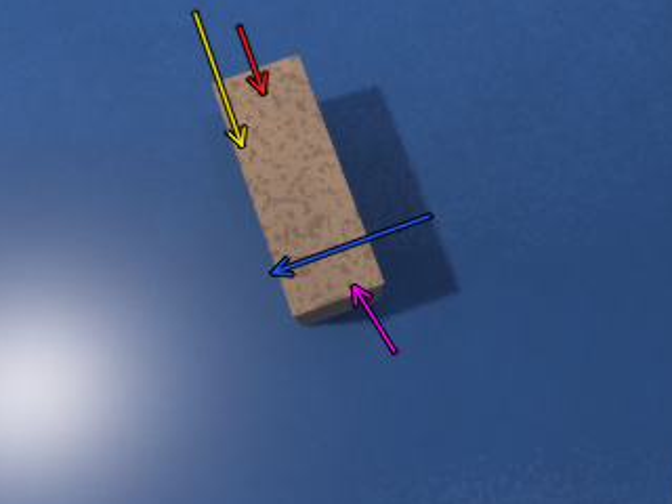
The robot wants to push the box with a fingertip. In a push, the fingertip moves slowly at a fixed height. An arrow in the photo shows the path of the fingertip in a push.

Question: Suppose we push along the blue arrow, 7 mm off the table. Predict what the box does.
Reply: It slides, and turns clockwise by about 50° (seen from above).
